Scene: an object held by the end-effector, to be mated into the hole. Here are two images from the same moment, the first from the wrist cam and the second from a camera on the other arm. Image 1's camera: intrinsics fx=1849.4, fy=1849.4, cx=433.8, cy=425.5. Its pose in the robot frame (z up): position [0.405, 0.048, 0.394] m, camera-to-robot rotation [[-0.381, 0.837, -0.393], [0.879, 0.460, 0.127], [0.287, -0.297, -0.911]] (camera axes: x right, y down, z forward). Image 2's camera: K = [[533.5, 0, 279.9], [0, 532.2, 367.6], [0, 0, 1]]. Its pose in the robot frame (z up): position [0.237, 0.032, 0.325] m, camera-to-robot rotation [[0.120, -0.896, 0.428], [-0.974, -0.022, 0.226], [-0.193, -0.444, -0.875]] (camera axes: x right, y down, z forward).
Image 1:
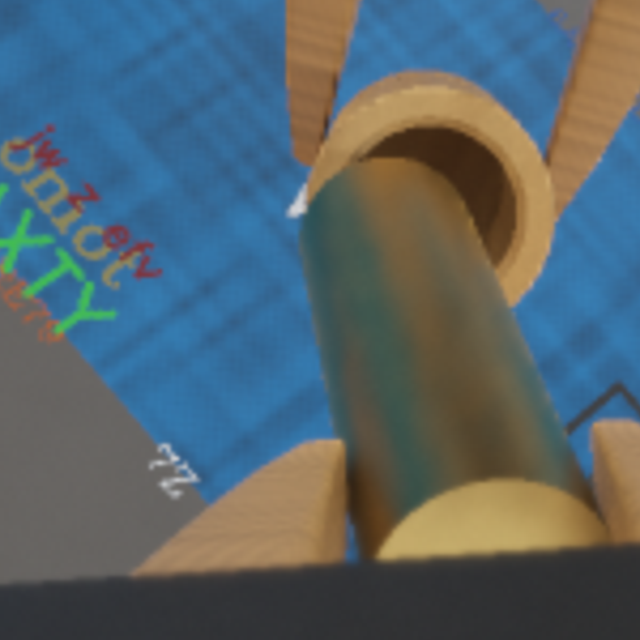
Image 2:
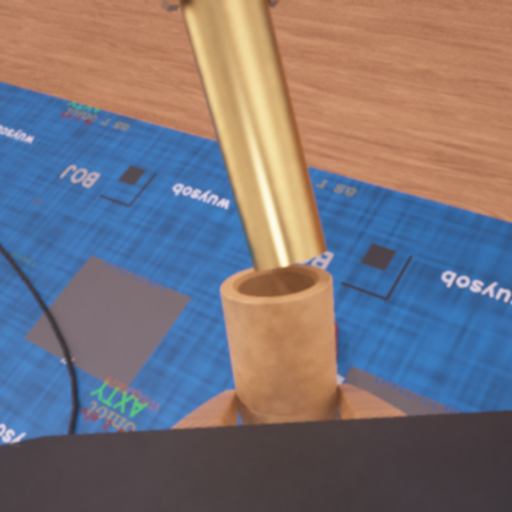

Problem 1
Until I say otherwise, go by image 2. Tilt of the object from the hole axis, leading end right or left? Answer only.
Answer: Right
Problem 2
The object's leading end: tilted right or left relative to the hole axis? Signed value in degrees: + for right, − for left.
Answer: 10
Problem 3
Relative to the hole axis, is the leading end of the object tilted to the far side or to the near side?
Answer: Near side
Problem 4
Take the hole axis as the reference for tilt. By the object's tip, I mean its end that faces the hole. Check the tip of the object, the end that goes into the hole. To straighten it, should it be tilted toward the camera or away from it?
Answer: Away from it
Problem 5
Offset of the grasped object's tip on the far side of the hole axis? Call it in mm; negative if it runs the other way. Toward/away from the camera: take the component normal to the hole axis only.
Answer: 3
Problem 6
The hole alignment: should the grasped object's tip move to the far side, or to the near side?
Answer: Near side
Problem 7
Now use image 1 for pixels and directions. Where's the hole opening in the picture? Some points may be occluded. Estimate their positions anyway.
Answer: (429, 215)
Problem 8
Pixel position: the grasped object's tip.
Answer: (385, 240)
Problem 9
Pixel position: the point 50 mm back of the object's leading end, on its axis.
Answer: (454, 462)
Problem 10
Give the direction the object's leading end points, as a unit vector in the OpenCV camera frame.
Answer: [-0.13, -0.44, 0.89]
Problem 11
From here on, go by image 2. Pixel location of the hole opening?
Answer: (275, 280)
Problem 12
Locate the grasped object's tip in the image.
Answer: (290, 260)
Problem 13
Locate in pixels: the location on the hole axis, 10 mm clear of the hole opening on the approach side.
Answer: (271, 239)
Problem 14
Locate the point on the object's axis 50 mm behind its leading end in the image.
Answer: (230, 29)
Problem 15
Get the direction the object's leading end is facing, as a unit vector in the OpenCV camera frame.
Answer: [0.26, 0.92, 0.29]
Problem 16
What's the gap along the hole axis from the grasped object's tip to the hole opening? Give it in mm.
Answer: 4 mm
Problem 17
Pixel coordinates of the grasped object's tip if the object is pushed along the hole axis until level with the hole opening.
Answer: (291, 274)
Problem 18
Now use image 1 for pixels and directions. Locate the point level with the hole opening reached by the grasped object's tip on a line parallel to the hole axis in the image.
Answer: (386, 236)
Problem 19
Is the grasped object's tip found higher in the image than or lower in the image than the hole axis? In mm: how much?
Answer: Lower, 2 mm
